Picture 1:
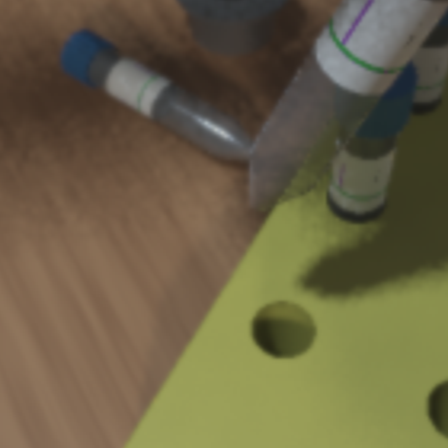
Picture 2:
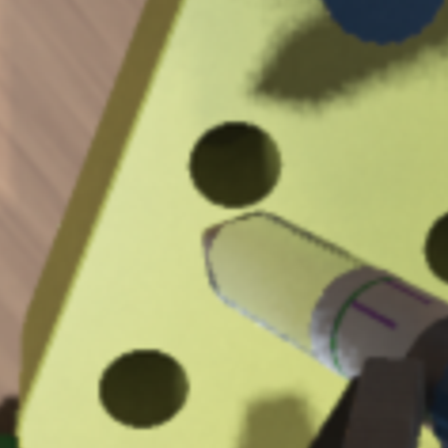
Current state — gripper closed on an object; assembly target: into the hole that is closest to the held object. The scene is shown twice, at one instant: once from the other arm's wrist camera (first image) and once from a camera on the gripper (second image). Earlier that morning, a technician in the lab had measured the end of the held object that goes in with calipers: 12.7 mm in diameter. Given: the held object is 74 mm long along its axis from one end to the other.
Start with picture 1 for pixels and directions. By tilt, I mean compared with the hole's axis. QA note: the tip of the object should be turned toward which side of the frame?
Right

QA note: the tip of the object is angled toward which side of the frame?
Left

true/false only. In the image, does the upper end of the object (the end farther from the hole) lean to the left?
false

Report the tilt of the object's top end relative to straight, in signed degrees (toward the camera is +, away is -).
-3°

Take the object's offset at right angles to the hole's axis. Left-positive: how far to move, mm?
-6.6 mm

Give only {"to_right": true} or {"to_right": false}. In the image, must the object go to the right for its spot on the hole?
{"to_right": true}

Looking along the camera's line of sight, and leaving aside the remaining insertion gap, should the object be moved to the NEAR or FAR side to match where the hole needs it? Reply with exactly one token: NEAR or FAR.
NEAR

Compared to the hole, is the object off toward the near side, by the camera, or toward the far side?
Toward the far side, 3.0 mm.
